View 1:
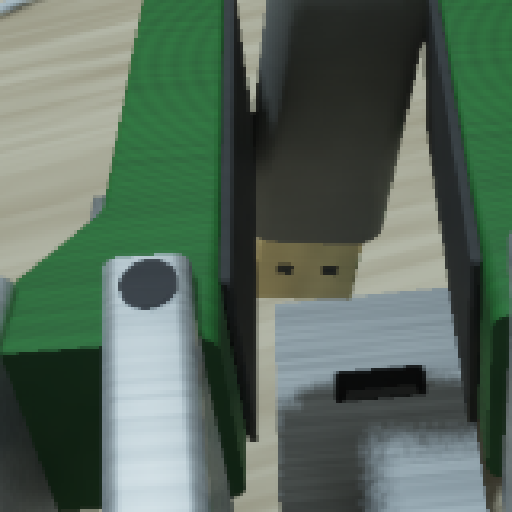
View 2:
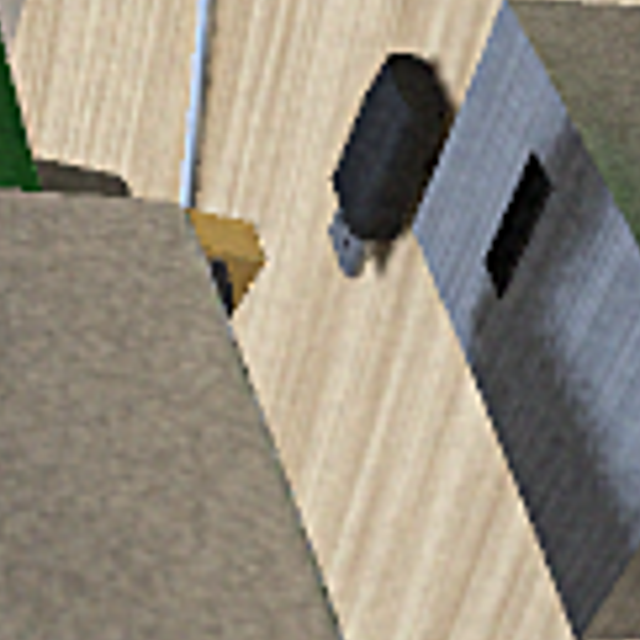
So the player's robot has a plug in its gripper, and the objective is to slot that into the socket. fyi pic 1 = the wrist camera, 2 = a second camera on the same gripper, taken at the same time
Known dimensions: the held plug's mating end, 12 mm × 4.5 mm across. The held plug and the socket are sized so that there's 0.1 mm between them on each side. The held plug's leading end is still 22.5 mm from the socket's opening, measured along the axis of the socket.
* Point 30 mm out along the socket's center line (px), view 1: (364, 240)
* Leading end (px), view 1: (301, 285)
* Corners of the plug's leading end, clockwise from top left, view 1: (252, 268), (349, 271), (351, 301), (252, 298)
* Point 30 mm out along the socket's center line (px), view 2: (162, 217)
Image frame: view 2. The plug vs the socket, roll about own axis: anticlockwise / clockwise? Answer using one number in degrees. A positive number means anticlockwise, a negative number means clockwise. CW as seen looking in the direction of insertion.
0
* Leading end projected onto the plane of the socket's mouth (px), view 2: (482, 298)
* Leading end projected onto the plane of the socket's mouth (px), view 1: (318, 388)
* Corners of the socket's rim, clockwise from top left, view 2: (532, 147), (553, 188), (500, 302), (482, 261)
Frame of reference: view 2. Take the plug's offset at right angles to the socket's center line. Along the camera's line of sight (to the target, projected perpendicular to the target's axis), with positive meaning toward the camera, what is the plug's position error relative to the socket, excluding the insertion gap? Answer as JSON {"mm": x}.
{"mm": -5.8}
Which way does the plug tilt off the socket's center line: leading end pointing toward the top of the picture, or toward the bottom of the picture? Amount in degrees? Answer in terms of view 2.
9 degrees down
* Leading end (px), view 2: (228, 295)
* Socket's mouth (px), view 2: (516, 226)
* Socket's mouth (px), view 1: (380, 383)
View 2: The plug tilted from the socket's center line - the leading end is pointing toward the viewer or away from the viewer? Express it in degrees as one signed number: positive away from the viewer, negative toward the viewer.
8
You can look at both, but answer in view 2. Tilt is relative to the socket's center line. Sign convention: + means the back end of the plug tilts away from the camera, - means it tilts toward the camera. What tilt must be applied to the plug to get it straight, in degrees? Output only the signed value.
+8
